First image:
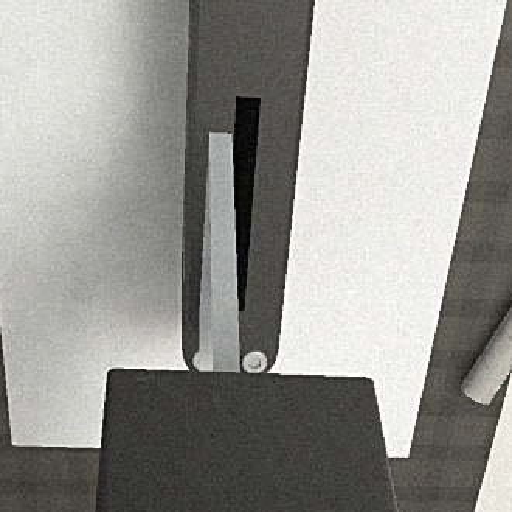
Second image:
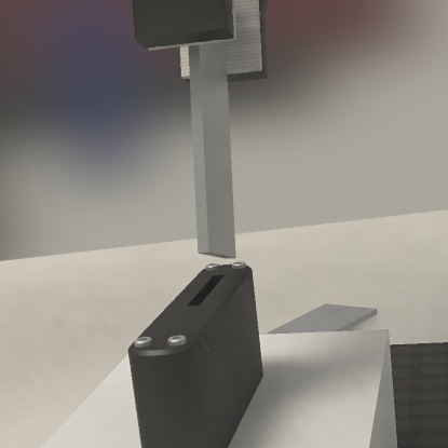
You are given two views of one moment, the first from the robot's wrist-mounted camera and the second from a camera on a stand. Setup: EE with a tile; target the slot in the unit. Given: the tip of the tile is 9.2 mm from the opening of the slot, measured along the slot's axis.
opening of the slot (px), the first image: (240, 211)
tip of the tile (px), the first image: (213, 234)
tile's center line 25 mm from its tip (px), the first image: (215, 361)
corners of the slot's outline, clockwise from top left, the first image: (236, 96), (260, 97), (244, 311), (223, 310)
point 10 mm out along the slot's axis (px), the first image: (243, 238)
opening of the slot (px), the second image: (206, 289)
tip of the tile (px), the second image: (218, 256)
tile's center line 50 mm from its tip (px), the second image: (209, 72)
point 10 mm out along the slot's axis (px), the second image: (202, 253)
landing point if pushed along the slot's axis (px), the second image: (221, 288)
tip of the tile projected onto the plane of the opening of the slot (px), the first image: (212, 210)

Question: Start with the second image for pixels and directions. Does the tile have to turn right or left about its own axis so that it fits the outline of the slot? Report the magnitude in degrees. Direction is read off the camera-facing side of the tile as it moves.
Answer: 0°

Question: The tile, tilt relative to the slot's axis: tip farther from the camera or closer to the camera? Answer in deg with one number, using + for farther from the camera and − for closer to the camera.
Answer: -16

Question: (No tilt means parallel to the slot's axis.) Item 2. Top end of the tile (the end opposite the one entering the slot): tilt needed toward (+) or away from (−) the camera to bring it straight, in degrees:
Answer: 16°

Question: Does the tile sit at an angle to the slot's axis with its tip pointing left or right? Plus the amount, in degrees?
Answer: left, 4°

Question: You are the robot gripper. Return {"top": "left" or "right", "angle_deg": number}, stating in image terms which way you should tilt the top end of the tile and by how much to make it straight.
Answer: {"top": "left", "angle_deg": 4}

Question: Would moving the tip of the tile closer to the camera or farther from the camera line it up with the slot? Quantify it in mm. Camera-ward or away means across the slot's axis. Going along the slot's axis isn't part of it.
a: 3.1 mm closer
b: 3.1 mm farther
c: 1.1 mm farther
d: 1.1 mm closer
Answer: c

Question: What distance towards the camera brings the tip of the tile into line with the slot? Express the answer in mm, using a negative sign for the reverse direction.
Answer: -1.1

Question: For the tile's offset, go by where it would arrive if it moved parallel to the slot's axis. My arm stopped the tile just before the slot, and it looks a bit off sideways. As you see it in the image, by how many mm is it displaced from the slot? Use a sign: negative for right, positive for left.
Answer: -4.1 mm

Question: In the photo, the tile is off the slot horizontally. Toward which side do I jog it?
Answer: The left side
